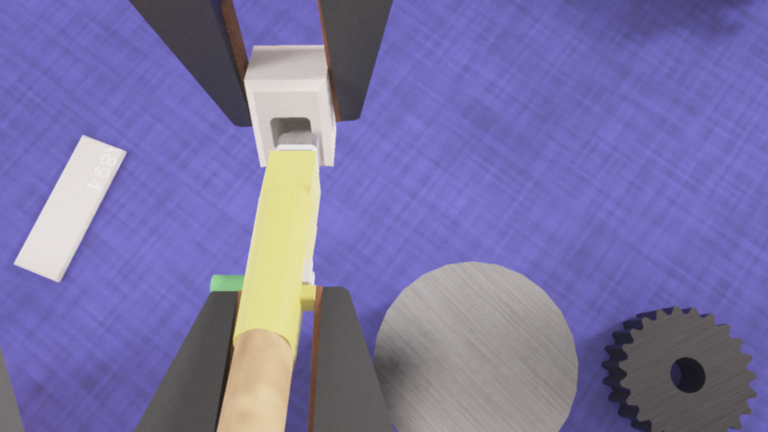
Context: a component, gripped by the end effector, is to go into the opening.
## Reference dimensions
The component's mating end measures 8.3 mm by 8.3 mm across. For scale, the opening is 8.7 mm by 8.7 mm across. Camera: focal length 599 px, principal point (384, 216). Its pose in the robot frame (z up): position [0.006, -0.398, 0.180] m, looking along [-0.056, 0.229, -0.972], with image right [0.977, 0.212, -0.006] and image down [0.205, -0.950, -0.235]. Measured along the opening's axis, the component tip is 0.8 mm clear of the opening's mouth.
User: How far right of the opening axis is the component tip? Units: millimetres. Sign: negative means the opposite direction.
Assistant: 2.2
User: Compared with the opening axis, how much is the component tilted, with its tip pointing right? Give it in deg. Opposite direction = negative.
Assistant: 1
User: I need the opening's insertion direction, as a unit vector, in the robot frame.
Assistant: [-0.19, 0.83, -0.53]
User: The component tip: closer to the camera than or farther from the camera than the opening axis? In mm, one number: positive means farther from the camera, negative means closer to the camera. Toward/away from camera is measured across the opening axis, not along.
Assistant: 0.4
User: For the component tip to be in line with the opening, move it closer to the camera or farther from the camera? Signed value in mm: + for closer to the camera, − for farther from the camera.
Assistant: 0.4
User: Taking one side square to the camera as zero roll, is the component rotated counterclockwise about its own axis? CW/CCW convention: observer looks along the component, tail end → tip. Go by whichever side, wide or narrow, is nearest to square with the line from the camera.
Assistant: yes
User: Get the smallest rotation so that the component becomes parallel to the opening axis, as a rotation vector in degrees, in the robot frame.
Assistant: [0, 1, 1]
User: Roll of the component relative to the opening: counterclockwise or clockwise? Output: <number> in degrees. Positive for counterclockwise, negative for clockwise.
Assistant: 0
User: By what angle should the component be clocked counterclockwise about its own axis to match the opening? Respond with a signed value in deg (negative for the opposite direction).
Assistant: 0
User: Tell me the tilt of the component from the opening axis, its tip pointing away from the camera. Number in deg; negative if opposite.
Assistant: 0
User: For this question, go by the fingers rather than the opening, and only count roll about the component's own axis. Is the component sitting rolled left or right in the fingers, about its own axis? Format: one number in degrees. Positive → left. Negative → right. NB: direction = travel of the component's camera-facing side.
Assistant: 0
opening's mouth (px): (292, 134)
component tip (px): (301, 139)
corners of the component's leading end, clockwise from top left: (289, 130), (311, 130), (313, 148), (292, 148)
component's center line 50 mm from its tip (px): (269, 329)
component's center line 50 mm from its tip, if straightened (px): (274, 329)
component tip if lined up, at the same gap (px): (291, 136)
